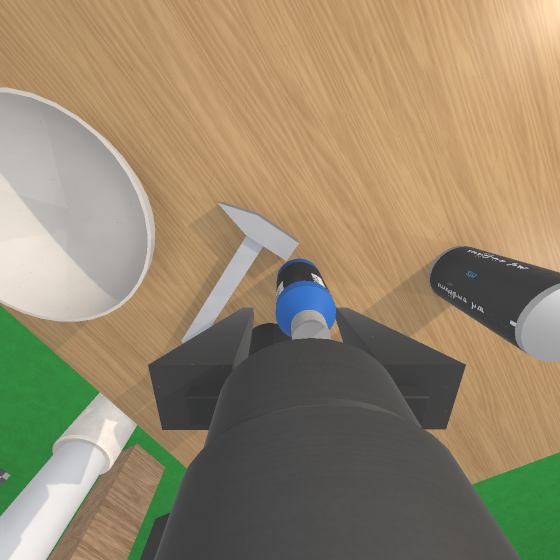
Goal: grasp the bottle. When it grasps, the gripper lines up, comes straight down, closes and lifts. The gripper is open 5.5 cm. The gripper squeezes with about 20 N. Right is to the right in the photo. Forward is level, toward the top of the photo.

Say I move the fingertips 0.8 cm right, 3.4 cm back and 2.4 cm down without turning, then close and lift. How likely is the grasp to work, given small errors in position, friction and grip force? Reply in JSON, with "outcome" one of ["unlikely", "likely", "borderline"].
{"outcome": "borderline"}

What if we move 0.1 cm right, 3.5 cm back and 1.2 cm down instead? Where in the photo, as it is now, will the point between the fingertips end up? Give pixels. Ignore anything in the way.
(293, 346)

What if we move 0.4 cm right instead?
(300, 312)

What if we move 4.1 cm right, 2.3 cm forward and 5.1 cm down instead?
(340, 260)

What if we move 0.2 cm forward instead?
(294, 309)

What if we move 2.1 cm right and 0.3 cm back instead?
(325, 316)

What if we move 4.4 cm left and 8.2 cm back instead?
(235, 406)

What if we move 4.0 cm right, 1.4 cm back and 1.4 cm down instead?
(347, 320)

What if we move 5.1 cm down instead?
(291, 285)
